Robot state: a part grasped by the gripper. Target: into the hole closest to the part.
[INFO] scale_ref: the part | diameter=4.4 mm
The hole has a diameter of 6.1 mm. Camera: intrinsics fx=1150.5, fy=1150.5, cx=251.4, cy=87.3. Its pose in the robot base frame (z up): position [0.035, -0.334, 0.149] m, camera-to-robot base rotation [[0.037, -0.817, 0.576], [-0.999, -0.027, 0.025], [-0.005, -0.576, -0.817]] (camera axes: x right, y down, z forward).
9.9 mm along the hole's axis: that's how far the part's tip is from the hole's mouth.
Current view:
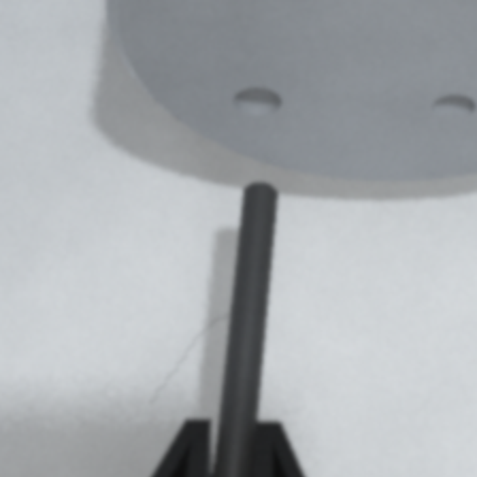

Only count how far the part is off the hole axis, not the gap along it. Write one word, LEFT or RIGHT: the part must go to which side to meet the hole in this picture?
LEFT

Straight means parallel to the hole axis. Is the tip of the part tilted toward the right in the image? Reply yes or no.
yes
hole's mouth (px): (257, 101)

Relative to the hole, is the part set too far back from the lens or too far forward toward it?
Too far back from the lens, 4 mm.

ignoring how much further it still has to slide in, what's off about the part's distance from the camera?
it's too far

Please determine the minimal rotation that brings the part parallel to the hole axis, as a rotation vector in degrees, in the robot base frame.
[0, 6, 3]

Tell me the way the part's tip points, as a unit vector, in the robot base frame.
[0.99, -0.06, 0.11]
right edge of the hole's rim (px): (281, 102)

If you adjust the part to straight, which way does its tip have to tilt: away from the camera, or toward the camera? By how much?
Away from the camera, 6.1 degrees

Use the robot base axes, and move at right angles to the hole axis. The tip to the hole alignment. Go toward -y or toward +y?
+y
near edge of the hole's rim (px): (258, 87)
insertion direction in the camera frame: [0.04, -0.82, 0.58]
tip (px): (261, 186)

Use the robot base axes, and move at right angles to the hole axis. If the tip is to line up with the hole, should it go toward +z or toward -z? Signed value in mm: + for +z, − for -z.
4
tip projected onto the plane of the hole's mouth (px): (263, 119)
